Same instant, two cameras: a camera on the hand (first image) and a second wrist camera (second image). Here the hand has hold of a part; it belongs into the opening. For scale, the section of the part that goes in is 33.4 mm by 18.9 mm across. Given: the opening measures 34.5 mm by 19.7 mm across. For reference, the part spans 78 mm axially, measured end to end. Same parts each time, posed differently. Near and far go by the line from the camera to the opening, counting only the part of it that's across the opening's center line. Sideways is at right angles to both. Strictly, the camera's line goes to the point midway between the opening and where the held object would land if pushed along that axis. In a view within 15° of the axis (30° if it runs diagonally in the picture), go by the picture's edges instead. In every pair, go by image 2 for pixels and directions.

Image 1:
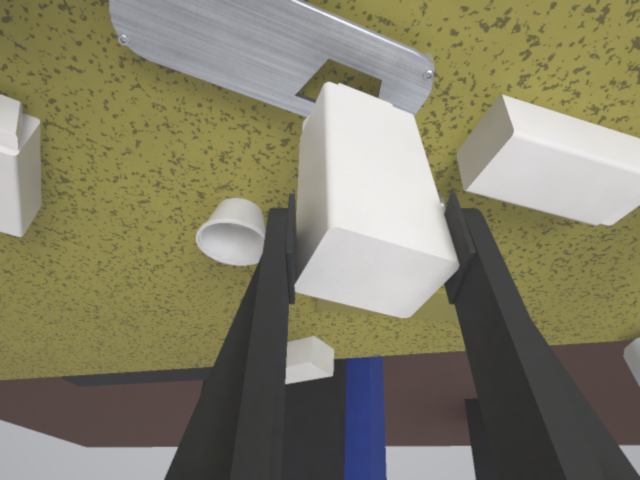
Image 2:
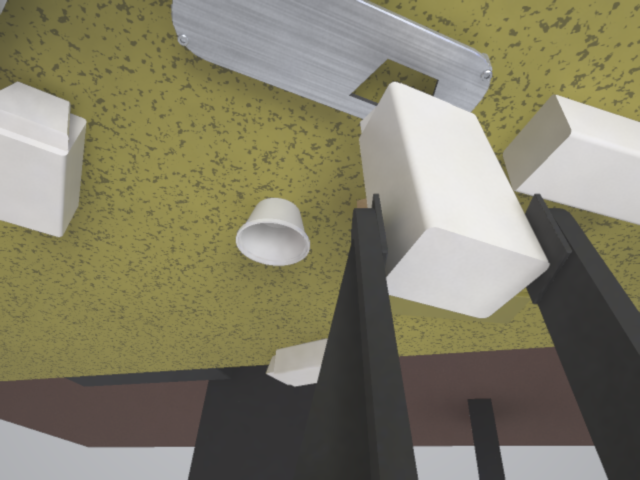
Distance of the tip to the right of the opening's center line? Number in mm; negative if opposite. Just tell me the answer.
3
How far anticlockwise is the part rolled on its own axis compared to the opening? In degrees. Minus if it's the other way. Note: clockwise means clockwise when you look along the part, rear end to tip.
-1
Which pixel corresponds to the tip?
(411, 114)
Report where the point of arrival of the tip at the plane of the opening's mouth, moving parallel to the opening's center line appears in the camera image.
(409, 94)

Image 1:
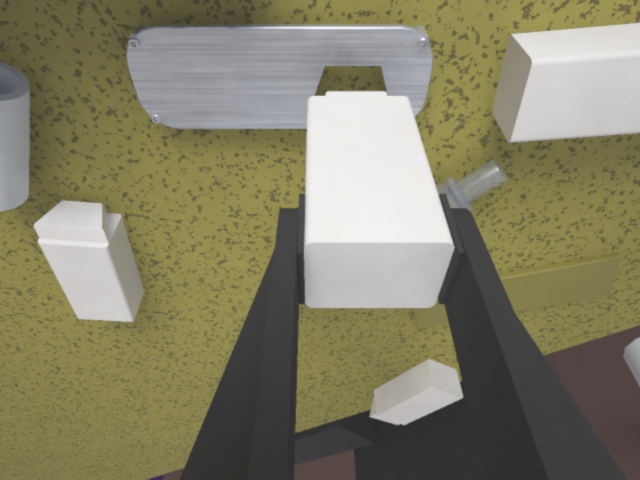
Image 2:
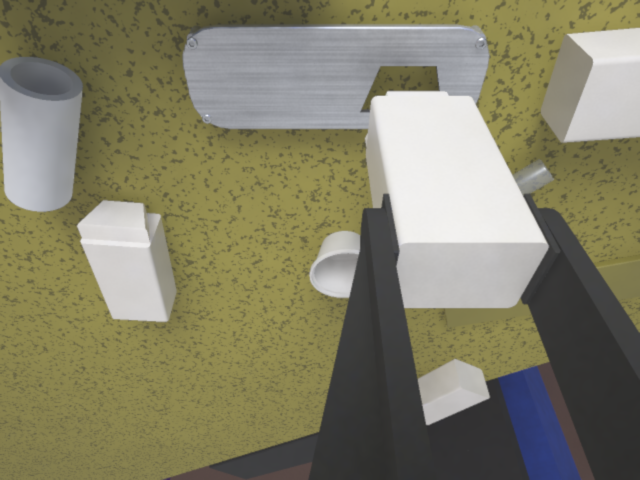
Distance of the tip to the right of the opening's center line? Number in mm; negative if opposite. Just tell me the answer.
0
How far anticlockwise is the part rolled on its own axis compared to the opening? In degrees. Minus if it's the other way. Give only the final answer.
0
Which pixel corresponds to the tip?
(412, 114)
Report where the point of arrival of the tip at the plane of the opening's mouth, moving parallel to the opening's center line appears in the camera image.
(404, 90)

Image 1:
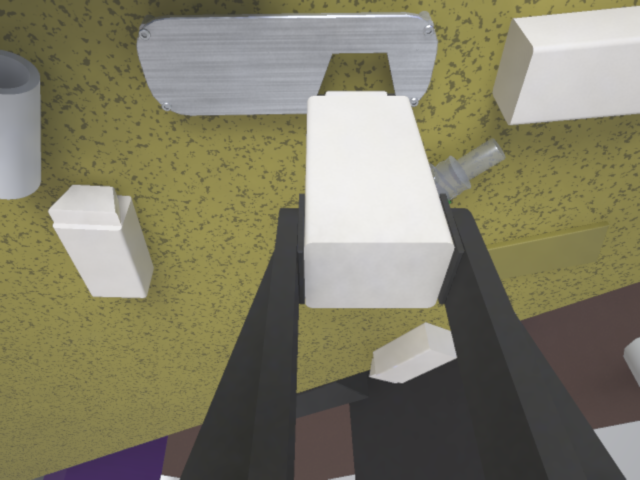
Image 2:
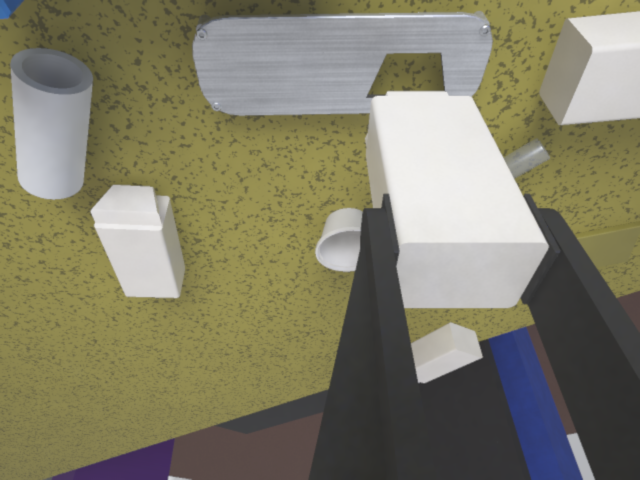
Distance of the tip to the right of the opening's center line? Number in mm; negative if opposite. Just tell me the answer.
-3
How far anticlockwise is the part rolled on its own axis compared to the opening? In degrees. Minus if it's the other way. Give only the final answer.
0
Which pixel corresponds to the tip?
(412, 114)
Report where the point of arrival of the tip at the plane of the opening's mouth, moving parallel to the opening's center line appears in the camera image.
(400, 74)

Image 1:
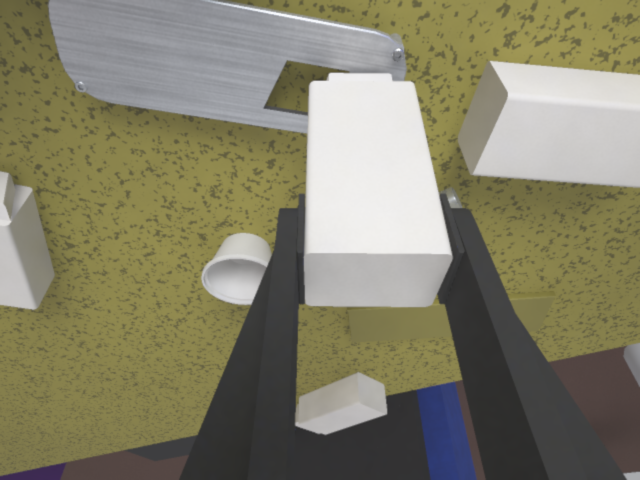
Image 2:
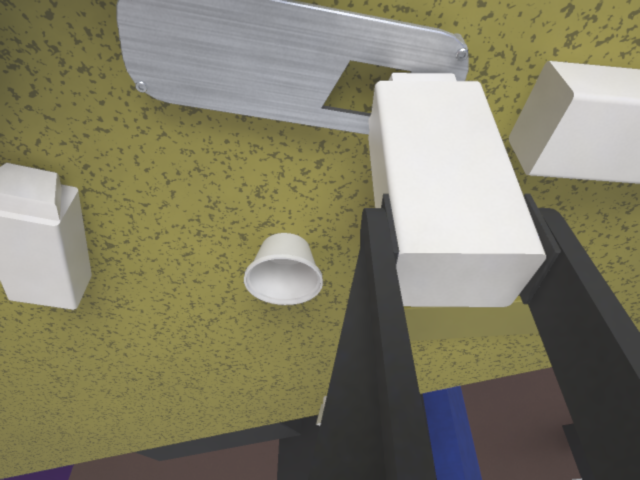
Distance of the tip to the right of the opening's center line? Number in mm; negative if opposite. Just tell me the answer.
15
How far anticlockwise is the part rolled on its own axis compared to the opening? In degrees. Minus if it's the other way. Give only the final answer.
10
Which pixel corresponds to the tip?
(417, 96)
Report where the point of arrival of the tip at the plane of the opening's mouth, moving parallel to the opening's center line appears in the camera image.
(416, 94)

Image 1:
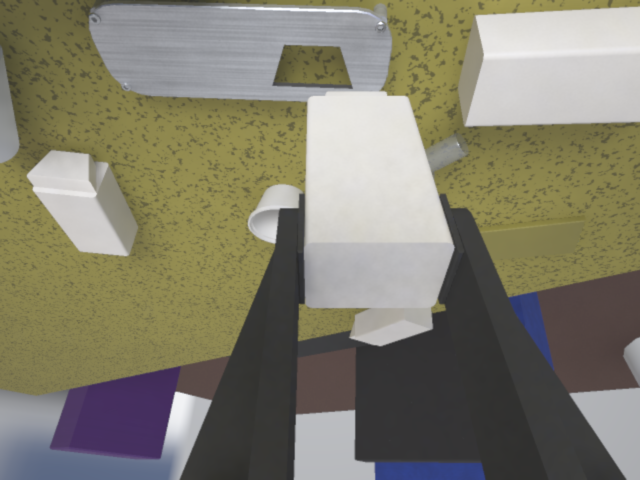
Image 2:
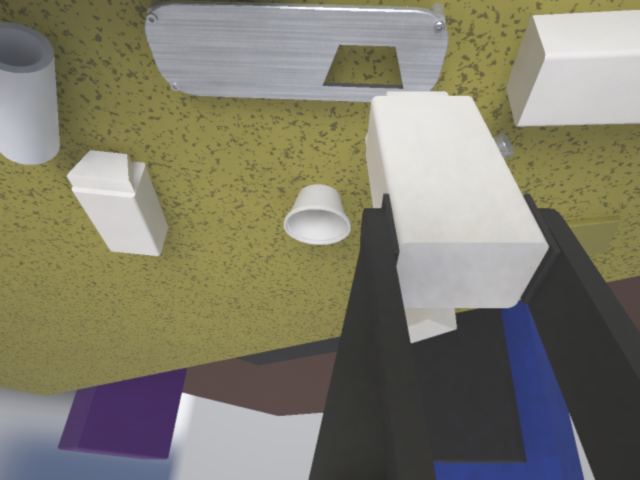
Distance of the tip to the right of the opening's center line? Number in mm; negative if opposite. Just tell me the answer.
17
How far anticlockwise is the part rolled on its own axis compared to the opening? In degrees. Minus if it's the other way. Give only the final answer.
0
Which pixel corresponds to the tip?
(412, 114)
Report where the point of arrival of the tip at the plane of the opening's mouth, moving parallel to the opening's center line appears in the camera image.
(408, 67)

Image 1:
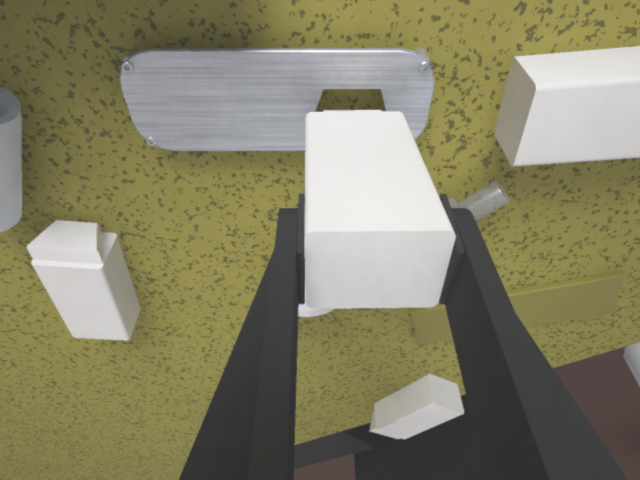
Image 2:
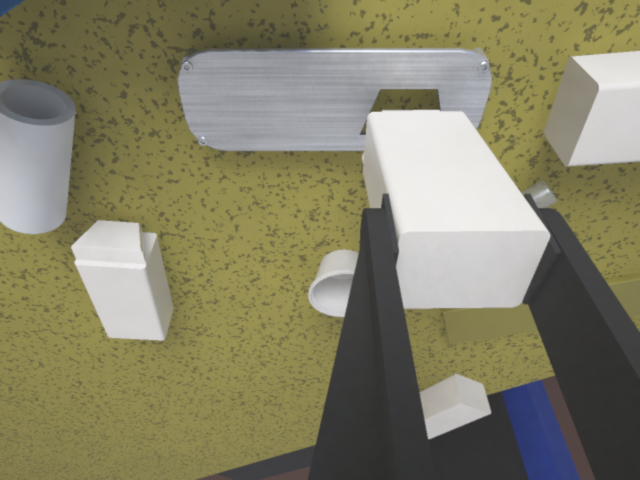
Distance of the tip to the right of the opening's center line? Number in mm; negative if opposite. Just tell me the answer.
-1
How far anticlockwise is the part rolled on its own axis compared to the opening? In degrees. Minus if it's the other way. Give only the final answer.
0
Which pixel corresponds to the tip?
(406, 133)
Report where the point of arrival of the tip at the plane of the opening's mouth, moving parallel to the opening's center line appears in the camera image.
(403, 120)
